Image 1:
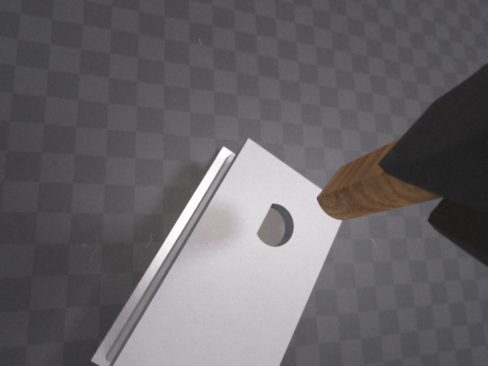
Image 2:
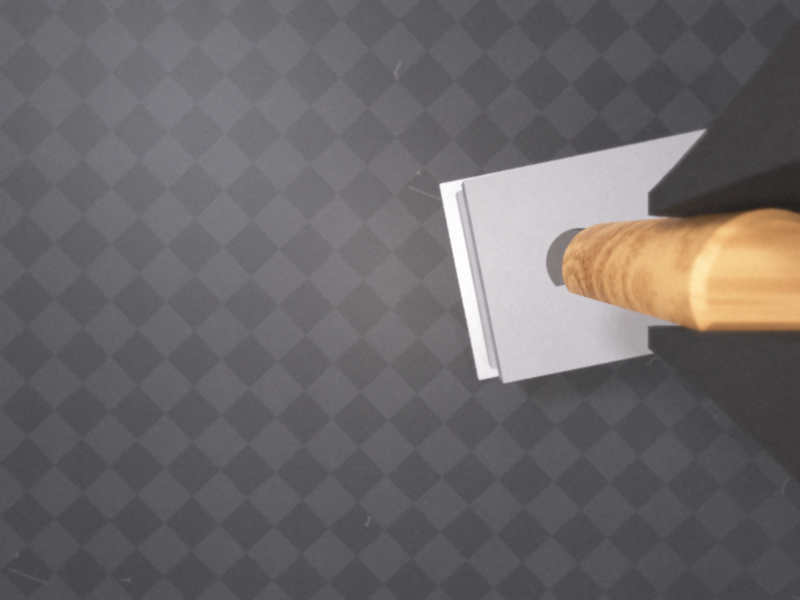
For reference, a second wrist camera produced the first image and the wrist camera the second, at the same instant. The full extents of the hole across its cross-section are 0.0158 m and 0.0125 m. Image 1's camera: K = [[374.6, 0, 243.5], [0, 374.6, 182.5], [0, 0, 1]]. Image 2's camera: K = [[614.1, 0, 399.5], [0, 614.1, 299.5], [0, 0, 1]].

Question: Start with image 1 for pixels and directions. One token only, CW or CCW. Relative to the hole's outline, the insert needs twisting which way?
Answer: CCW
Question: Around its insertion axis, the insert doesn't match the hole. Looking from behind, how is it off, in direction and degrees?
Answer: Clockwise by 12°
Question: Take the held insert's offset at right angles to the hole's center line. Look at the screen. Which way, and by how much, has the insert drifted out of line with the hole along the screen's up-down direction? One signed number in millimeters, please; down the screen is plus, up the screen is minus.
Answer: -4.2 mm
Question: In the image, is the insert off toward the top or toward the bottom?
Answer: Top
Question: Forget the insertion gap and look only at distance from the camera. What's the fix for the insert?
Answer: Move it toward the camera.
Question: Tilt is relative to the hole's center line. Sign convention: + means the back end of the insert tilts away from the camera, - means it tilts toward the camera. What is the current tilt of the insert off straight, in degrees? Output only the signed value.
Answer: -3
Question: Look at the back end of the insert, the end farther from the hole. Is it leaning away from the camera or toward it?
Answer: Toward it
